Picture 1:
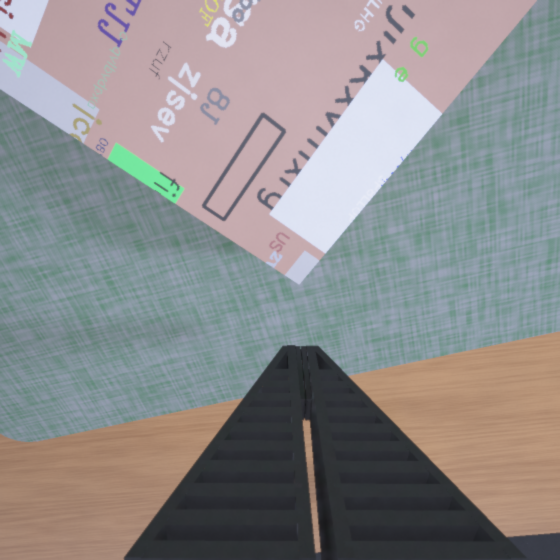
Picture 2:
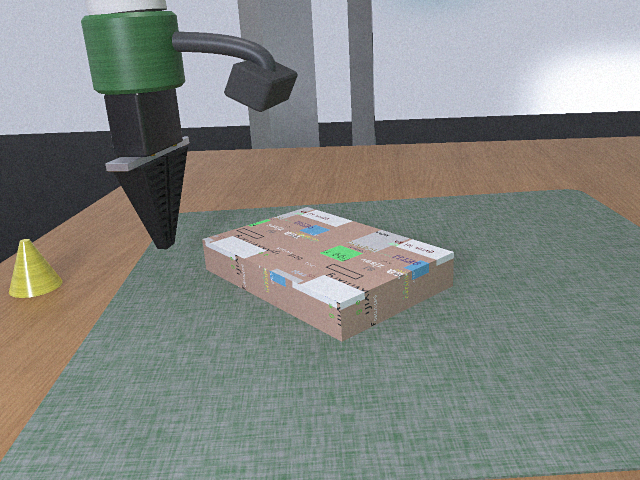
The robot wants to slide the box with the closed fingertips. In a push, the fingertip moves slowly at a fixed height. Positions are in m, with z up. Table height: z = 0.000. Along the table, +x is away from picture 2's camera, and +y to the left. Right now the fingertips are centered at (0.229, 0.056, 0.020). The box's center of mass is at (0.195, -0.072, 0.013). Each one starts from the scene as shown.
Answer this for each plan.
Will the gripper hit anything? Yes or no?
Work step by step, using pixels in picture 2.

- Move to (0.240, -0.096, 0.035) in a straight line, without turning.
Path of the gripper's tip: (166, 246) to (349, 214)
Height above the table: 0.020 m to 0.035 m
After 0.030 m, a finger hits the box at (202, 239).
Answer: Yes

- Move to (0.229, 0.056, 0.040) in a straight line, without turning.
Path of the gripper's tip: (166, 246) to (162, 223)
Height above the table: 0.020 m to 0.040 m
Nothing is in the way.
Answer: No

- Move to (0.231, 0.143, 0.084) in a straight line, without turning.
Path of the gripper's tip: (166, 246) to (47, 176)
Height above the table: 0.020 m to 0.084 m
Nothing is in the way.
Answer: No

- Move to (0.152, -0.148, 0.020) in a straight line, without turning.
Path of the gripper's tip: (166, 246) to (430, 270)
Height above the table: 0.020 m to 0.020 m
After 0.028 m, a finger hits the box at (202, 239).
Answer: Yes

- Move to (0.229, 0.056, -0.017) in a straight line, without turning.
Path of the gripper's tip: (166, 246) to (172, 286)
Height above the table: 0.020 m to -0.017 m
After 0.021 m, a finger hits the table at (173, 269).
Answer: Yes
